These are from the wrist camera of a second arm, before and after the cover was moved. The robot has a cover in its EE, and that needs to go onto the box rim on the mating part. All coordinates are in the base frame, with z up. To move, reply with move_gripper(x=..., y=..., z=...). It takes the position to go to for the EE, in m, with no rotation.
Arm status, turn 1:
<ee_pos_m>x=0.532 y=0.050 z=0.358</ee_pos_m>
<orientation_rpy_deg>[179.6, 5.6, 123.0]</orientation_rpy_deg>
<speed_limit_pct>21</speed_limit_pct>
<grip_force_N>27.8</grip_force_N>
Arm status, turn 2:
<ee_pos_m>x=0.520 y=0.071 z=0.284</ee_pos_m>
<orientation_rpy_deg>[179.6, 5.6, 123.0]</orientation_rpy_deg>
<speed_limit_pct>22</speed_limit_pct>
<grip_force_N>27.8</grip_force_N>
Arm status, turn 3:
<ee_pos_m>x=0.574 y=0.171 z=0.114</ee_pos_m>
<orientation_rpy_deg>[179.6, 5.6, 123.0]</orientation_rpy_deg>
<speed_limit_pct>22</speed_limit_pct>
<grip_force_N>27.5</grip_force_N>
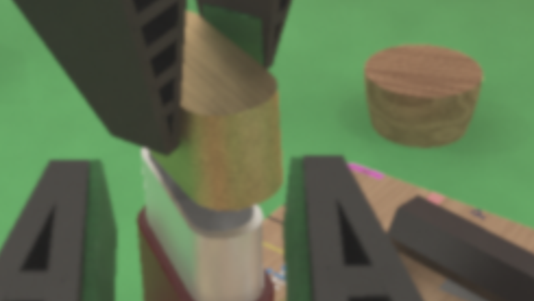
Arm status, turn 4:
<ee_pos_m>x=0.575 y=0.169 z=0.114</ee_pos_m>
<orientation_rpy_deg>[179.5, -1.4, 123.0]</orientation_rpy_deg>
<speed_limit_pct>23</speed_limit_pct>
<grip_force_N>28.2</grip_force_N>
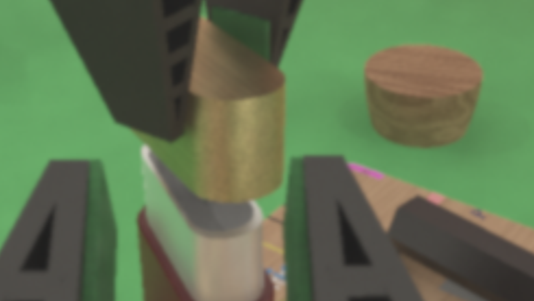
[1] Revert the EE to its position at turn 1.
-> move_gripper(x=0.532, y=0.050, z=0.358)

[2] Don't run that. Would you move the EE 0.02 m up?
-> move_gripper(x=0.575, y=0.169, z=0.134)
